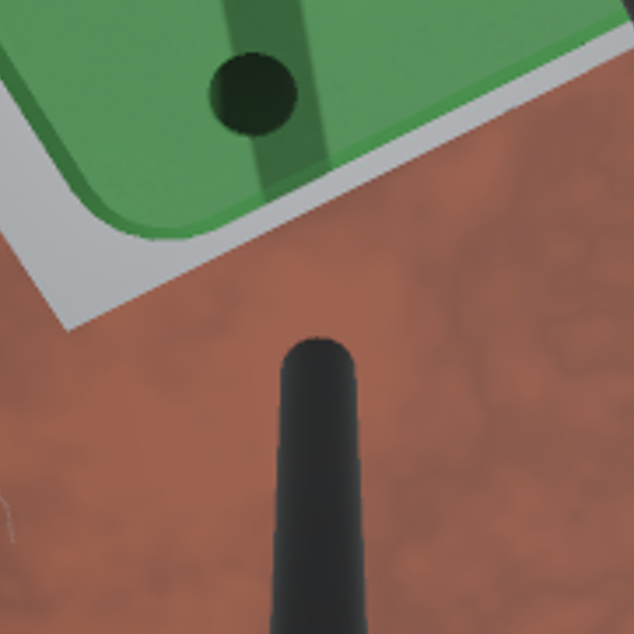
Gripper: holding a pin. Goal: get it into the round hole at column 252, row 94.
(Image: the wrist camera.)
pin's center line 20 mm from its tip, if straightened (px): (335, 527)

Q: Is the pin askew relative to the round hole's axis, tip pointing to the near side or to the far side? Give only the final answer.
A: far side

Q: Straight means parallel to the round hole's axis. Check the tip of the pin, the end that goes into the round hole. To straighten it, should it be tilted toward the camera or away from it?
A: Toward the camera
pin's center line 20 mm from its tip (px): (318, 492)
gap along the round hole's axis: 15.7 mm
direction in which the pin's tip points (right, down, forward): [-0.01, -0.42, 0.91]
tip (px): (318, 372)
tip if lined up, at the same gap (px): (258, 182)

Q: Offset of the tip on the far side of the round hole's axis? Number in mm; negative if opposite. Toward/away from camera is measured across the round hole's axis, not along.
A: 14.5

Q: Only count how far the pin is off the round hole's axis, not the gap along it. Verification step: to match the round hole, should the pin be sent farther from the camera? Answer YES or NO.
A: NO

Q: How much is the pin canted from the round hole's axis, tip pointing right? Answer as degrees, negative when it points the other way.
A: 2

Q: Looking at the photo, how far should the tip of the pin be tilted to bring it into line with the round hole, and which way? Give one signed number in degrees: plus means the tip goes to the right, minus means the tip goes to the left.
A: -2°
